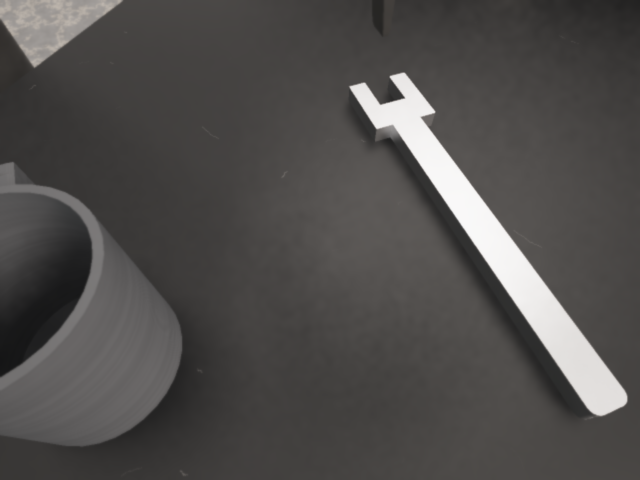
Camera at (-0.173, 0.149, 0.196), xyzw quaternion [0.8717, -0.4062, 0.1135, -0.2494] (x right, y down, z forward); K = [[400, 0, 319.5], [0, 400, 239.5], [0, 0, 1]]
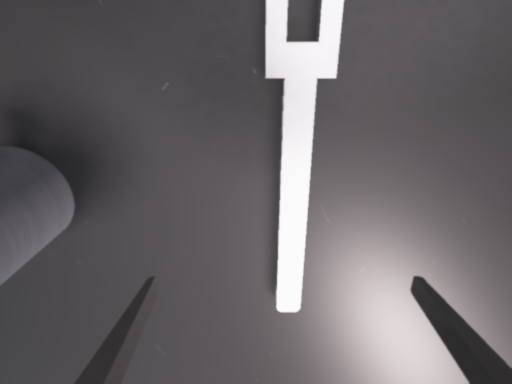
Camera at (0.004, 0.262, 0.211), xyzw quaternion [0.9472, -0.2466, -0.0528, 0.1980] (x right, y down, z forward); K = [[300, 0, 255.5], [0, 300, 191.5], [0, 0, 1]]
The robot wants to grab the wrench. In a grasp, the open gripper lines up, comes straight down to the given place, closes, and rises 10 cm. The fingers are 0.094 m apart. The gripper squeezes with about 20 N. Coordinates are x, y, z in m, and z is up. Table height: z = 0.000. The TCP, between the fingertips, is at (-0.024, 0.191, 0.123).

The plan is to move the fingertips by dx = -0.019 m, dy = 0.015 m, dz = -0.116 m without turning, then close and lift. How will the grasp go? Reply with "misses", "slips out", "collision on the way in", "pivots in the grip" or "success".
collision on the way in
